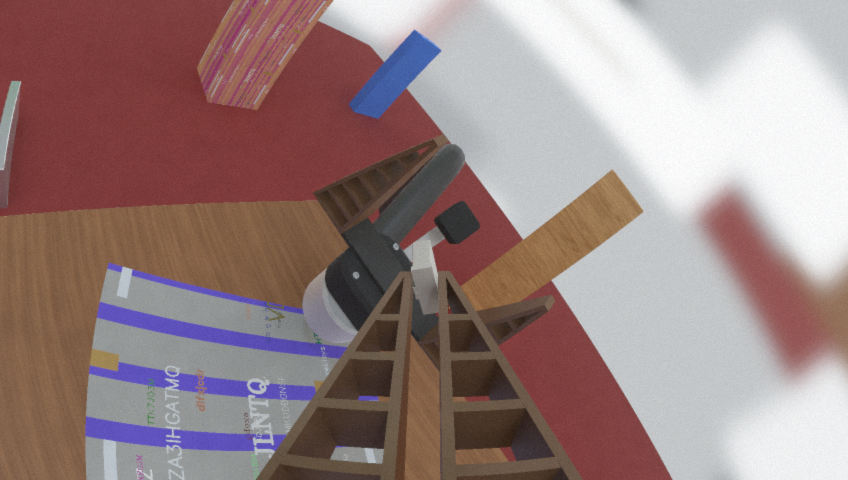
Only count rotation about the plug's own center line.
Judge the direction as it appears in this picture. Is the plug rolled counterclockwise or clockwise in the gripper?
counterclockwise
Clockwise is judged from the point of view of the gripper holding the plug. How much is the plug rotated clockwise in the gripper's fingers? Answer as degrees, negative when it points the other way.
-10
